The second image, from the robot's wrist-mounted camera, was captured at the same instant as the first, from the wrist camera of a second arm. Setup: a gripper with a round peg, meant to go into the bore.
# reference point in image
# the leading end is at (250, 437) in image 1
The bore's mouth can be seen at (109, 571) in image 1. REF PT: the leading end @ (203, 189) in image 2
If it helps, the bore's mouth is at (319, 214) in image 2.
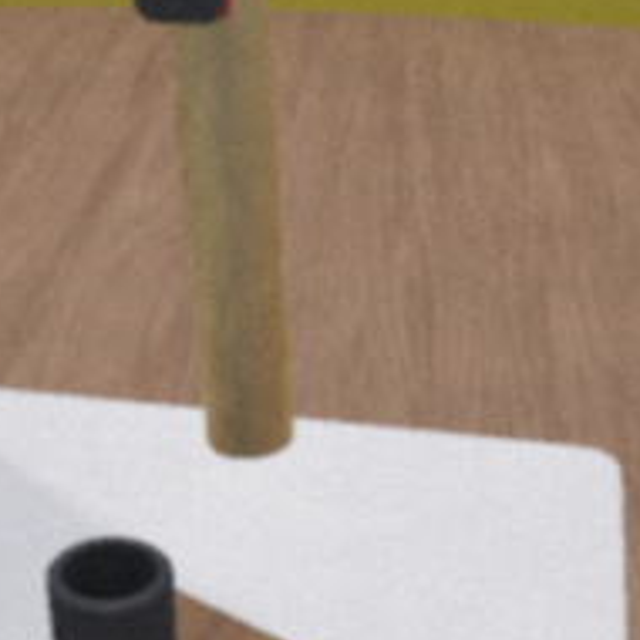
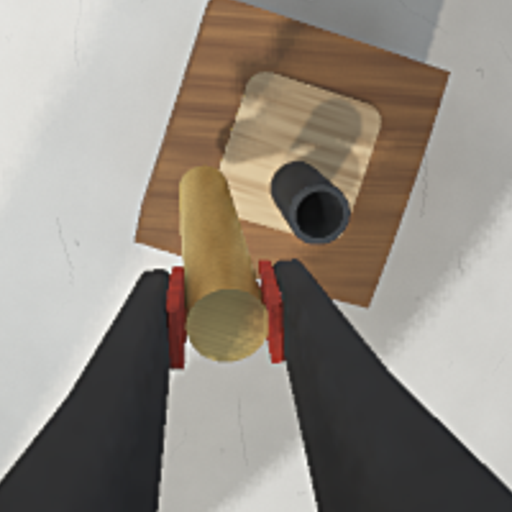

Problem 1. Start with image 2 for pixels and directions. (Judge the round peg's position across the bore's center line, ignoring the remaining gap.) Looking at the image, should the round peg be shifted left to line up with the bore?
No

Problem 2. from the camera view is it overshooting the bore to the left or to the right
to the left

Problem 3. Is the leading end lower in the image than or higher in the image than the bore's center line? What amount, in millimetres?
9.0 mm higher

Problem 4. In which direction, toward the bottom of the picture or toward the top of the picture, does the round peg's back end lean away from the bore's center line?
down

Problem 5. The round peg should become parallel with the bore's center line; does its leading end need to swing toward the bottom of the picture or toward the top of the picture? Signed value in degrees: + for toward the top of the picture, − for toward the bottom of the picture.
-4

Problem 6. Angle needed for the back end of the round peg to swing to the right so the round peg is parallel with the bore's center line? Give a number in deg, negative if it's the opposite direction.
0
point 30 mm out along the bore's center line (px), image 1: (96, 385)
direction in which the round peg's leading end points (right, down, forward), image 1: [0.04, 0.87, 0.50]
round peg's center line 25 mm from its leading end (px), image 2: (208, 216)
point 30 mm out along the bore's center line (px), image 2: (342, 241)
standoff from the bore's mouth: 5.0 mm
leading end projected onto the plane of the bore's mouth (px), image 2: (203, 186)
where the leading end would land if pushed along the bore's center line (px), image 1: (250, 464)

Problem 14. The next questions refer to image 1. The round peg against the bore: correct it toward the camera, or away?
toward the camera

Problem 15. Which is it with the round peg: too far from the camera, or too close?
Too far from the camera, 27.4 mm.
